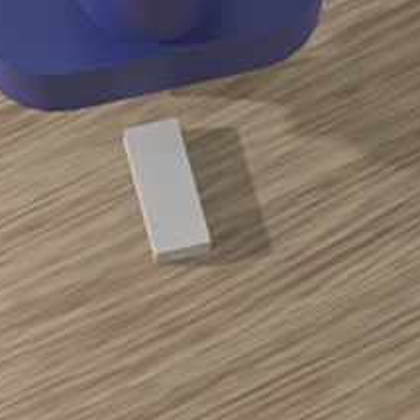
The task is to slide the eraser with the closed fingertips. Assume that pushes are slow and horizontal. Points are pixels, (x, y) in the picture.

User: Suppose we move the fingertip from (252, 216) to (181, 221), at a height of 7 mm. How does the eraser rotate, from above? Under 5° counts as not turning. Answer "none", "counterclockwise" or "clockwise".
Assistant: clockwise
